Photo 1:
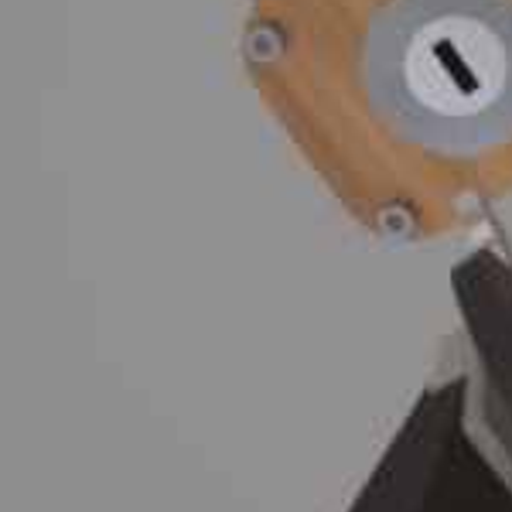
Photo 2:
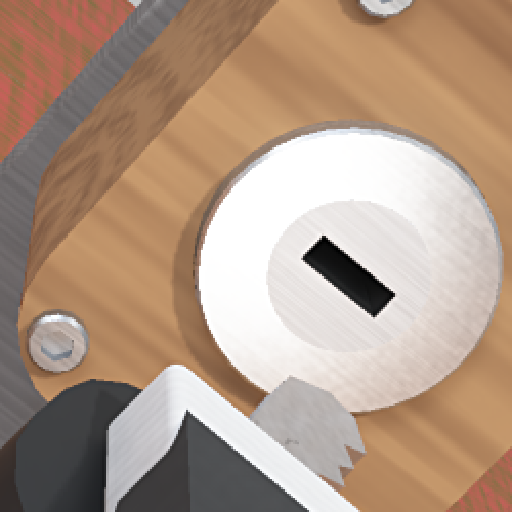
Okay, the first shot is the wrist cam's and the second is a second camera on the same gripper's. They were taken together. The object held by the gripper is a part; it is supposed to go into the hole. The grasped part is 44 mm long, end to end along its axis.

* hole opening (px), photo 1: (455, 66)
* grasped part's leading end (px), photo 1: (470, 196)
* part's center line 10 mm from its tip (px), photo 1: (492, 248)
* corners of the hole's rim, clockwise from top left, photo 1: (429, 47), (447, 36), (482, 85), (464, 97)
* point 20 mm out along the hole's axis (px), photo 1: (445, 111)
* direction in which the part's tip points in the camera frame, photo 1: [-0.25, -0.49, 0.83]
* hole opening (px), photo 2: (348, 276)
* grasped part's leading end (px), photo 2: (330, 416)
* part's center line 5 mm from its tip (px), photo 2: (312, 439)
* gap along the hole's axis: 34.9 mm
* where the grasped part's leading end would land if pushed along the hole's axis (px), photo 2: (292, 234)
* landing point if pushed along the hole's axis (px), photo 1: (483, 102)
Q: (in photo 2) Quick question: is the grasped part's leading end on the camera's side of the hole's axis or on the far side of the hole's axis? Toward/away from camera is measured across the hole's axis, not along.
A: camera's side
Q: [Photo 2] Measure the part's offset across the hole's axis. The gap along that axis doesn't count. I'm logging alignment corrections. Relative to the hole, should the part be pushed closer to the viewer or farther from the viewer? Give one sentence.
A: It should be pushed farther from the viewer.
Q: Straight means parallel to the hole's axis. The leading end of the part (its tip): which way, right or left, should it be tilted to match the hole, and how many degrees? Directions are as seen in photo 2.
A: Left, 16°
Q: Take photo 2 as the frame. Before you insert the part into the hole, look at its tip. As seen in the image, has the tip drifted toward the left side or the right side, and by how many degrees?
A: The right side, 16 degrees
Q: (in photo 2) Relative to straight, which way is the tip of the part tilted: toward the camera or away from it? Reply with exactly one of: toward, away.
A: away
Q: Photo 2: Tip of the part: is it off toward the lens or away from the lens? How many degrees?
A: Away from the lens, 11°
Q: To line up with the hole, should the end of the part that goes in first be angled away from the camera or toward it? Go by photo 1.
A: away
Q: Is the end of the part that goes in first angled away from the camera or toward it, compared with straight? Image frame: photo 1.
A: toward
